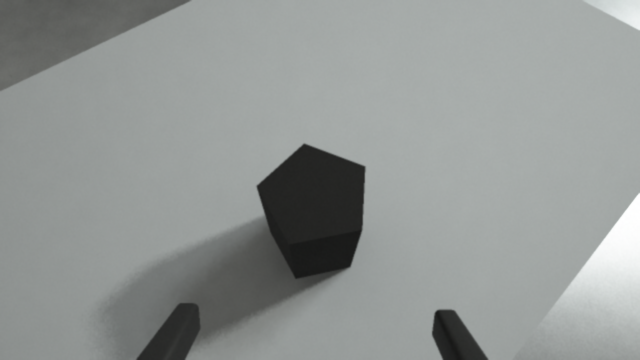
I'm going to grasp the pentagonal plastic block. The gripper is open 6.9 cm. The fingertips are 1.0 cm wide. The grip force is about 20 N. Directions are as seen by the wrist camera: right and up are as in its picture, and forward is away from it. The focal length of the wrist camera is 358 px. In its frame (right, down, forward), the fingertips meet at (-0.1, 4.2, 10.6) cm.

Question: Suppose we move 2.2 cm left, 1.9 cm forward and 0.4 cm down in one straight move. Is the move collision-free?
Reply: Yes.

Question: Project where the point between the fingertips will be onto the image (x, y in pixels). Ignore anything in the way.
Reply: (253, 309)

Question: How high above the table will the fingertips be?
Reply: 1.9 cm
